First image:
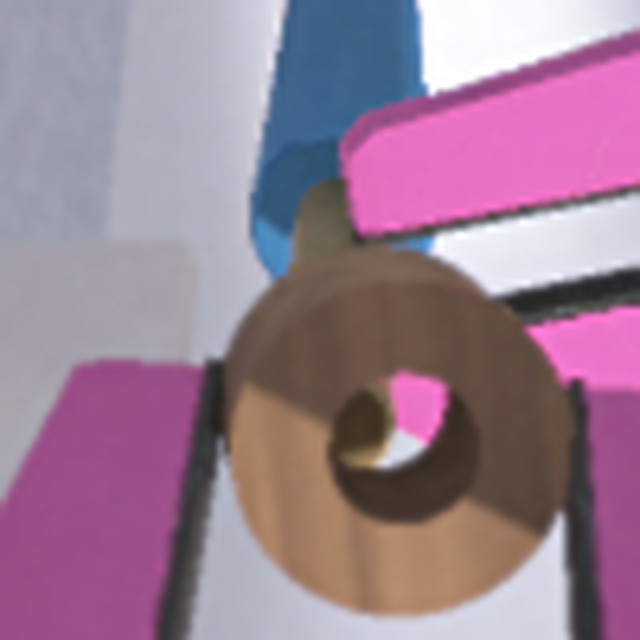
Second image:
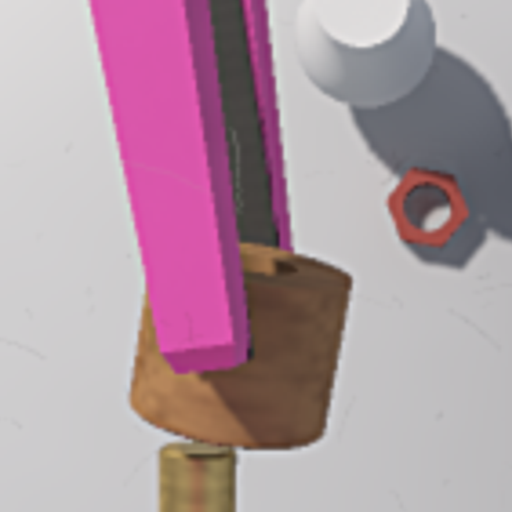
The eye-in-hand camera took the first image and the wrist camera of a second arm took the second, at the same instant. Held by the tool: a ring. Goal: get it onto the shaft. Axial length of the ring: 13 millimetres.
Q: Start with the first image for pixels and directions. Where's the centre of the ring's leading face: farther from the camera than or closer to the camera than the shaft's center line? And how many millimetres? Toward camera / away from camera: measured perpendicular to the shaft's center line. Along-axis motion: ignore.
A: 3 mm closer

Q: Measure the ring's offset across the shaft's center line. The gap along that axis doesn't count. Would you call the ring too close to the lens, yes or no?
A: Yes

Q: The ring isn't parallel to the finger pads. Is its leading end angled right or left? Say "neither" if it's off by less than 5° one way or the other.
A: left

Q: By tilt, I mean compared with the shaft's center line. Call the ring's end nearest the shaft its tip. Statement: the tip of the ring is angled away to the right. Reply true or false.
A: false

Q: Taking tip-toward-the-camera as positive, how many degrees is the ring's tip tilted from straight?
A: -9 degrees

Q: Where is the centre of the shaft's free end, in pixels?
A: (333, 427)

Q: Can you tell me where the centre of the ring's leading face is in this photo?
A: (374, 399)

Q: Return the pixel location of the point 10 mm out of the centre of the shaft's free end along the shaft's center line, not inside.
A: (330, 493)

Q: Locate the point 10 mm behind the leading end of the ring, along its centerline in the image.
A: (395, 436)

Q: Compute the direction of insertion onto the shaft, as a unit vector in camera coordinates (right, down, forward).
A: [-0.03, -0.16, 0.99]

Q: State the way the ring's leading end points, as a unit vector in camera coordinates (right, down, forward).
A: [-0.13, -0.02, 0.99]

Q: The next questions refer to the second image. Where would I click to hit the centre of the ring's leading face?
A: (226, 417)

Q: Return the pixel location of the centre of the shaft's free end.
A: (198, 447)

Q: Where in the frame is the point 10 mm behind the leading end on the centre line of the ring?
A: (245, 303)

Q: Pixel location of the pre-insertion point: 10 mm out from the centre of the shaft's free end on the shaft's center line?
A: (201, 332)

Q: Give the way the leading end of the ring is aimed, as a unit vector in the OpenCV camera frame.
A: [-0.15, 0.93, 0.32]

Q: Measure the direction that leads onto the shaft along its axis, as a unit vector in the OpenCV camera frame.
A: [-0.03, 0.98, 0.20]

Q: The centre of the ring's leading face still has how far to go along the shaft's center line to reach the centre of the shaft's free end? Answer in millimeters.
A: 3 mm

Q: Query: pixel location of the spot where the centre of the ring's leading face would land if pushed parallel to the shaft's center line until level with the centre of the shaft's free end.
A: (225, 453)

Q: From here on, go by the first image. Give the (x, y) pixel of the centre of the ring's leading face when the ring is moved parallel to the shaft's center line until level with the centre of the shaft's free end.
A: (374, 380)

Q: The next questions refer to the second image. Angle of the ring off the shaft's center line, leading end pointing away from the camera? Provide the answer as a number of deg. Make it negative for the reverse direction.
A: 7

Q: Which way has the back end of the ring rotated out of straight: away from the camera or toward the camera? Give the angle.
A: Toward the camera, 7°
